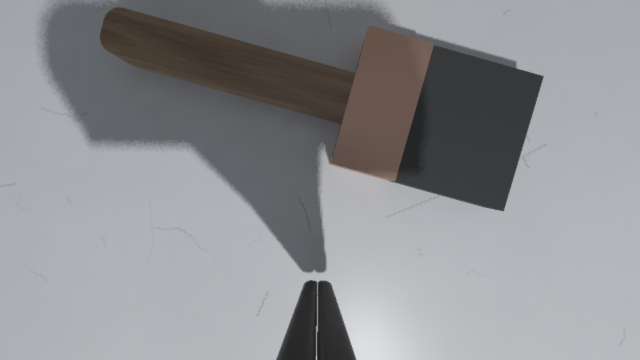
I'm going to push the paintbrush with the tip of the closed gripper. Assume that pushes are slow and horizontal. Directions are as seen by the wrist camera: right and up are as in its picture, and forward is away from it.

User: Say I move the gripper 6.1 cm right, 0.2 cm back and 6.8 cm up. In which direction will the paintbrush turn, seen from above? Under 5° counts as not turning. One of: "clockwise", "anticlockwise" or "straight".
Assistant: anticlockwise

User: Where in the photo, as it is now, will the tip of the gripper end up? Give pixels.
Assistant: (465, 122)
